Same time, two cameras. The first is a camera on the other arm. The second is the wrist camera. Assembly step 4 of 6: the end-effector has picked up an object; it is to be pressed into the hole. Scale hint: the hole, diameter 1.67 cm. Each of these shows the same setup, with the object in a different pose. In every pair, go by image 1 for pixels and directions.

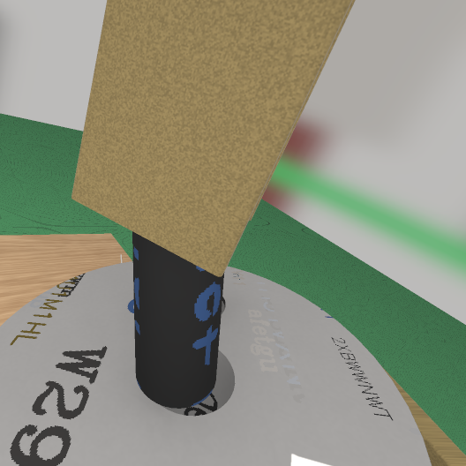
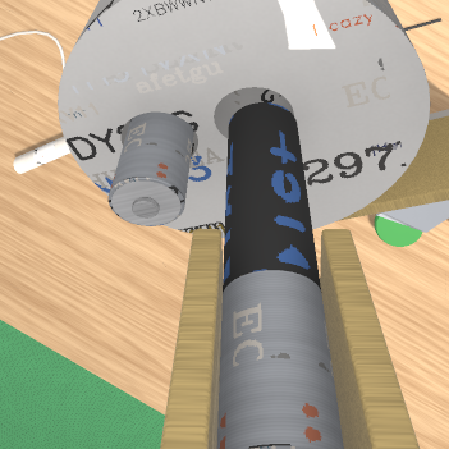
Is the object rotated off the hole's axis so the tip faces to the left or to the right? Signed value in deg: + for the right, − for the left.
0
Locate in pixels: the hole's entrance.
(188, 371)
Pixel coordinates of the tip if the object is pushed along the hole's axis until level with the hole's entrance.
(175, 375)

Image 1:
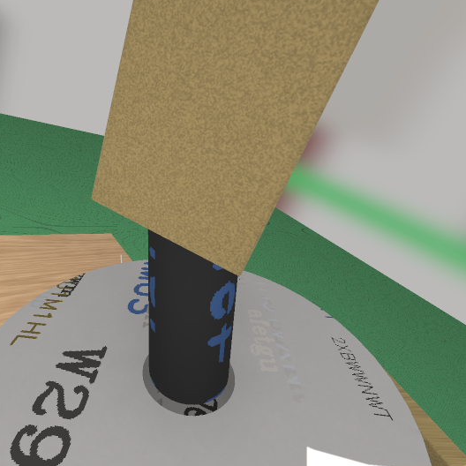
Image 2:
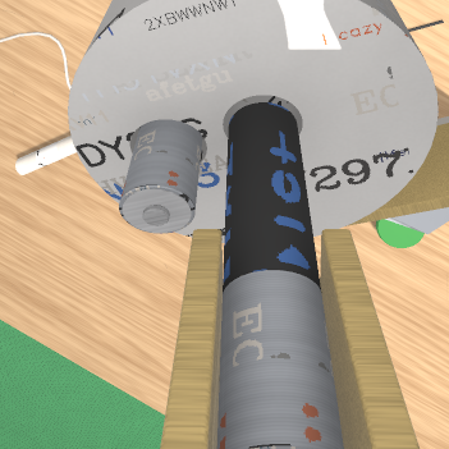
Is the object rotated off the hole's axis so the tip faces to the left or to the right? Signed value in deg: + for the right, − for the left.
0
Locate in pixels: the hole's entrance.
(188, 371)
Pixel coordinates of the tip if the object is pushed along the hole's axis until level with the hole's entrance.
(188, 371)

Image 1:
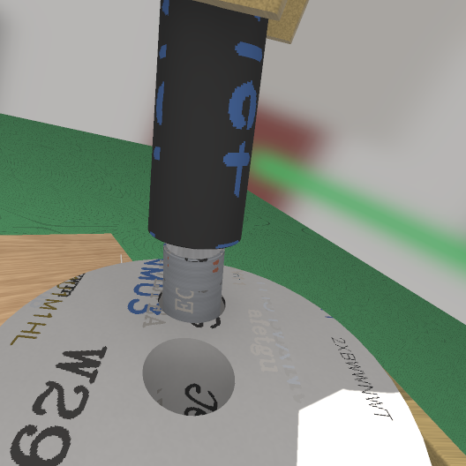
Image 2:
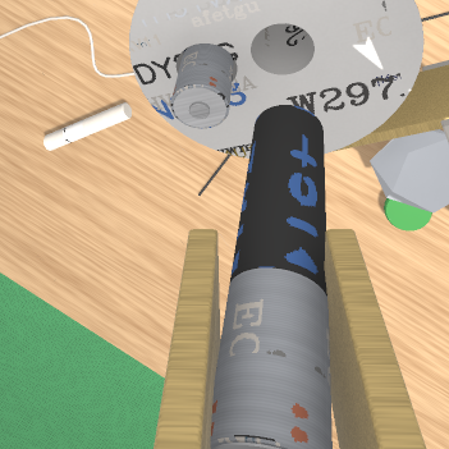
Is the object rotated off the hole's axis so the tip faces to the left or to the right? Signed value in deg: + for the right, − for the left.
-3
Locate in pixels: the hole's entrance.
(188, 371)
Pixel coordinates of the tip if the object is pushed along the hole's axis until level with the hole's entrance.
(187, 371)
